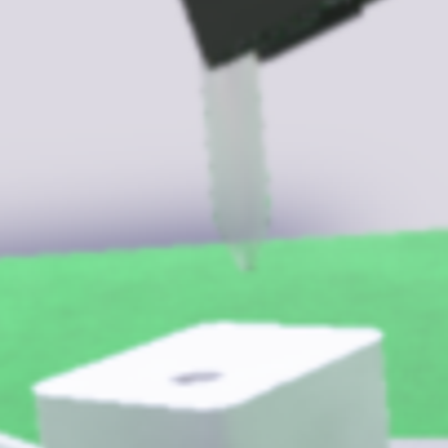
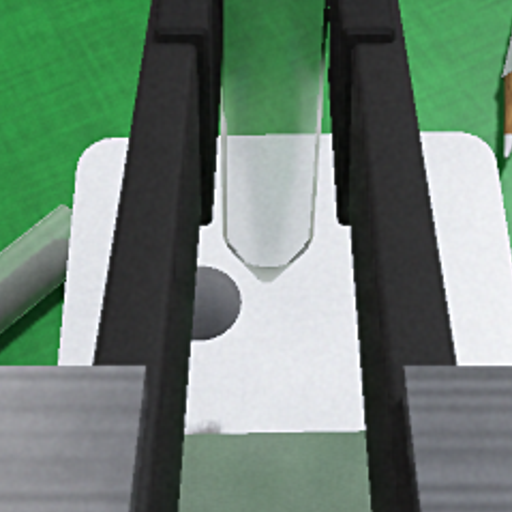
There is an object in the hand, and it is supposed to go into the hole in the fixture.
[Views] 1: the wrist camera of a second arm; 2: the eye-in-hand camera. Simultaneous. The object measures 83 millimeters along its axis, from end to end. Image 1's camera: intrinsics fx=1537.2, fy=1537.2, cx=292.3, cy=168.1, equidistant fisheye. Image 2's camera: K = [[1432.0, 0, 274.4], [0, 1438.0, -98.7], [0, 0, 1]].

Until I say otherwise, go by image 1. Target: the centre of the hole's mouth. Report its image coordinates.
[195, 377]
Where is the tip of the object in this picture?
[246, 270]
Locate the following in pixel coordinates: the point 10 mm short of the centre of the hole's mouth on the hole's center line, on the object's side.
[191, 332]
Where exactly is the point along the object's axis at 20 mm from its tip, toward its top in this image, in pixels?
[238, 178]
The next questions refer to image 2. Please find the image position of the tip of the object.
[266, 273]
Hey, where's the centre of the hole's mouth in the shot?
[199, 302]
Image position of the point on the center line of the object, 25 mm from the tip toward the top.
[269, 165]
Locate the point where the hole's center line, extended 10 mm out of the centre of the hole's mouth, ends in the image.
[197, 267]
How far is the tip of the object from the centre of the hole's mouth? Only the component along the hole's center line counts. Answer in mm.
22.0 mm
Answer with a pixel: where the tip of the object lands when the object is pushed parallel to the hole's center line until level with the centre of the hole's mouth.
[267, 353]
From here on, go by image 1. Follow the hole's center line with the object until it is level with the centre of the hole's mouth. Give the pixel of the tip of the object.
[255, 368]
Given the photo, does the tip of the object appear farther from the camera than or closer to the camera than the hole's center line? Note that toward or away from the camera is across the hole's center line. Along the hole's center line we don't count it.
Farther
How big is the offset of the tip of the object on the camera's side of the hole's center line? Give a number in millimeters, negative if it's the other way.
-3.3
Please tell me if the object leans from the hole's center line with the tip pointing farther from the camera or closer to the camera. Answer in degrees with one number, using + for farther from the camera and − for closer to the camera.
-1
